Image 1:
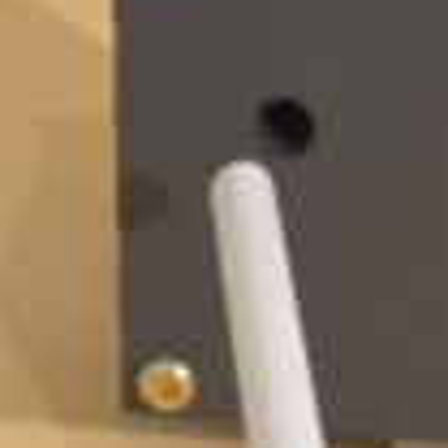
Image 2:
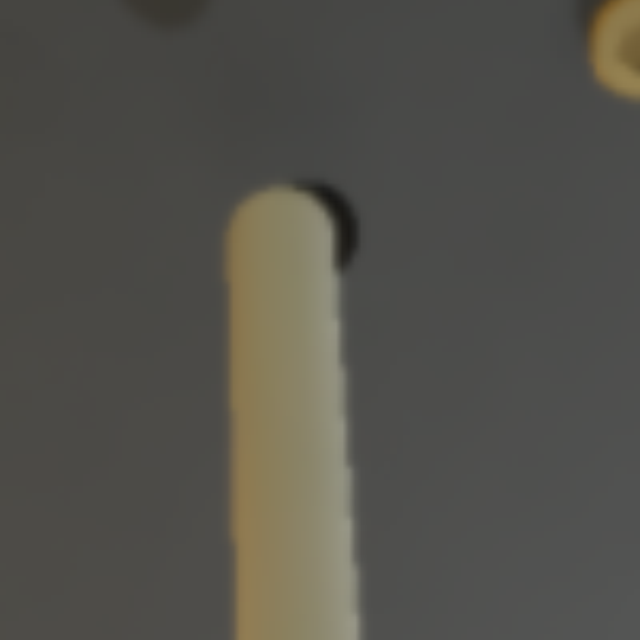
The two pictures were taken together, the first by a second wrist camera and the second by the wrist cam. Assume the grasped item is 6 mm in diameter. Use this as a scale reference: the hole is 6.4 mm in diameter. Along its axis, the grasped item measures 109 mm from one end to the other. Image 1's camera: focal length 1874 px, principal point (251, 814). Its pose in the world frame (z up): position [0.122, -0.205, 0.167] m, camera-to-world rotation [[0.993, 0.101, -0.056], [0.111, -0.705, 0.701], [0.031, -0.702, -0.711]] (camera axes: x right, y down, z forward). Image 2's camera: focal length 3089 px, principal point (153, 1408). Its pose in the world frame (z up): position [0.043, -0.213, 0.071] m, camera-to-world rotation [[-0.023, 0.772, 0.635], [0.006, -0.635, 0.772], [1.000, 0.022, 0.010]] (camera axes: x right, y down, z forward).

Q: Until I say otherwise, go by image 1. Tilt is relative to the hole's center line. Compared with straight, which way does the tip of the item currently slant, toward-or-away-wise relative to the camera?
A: Away from the camera

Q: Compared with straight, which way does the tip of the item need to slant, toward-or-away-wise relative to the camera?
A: Toward the camera

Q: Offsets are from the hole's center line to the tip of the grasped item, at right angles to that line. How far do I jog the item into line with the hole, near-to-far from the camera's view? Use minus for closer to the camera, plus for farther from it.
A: -2.6 mm

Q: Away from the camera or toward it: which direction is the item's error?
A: Away from the camera.

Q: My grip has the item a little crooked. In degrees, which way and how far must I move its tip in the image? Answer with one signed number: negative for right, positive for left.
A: -11°

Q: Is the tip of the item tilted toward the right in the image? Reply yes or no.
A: no

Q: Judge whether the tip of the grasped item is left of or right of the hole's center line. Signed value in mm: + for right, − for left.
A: -2.7

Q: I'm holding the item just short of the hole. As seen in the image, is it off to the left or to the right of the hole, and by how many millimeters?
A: To the left, 2.7 mm
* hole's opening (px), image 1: (284, 128)
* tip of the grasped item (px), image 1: (241, 191)
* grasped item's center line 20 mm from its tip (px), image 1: (259, 296)
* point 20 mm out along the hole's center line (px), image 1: (263, 224)
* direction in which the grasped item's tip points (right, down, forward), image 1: [-0.08, -0.70, 0.70]
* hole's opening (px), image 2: (306, 235)
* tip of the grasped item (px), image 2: (279, 237)
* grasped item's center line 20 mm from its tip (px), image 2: (288, 437)
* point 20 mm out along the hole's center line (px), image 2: (318, 357)
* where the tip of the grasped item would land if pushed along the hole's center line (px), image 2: (275, 181)
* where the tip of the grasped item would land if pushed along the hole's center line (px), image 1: (252, 145)

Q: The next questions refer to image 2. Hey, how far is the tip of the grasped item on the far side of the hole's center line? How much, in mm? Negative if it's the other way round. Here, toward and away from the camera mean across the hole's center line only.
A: -3.4

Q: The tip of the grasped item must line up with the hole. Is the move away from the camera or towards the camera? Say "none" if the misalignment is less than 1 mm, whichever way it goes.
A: away
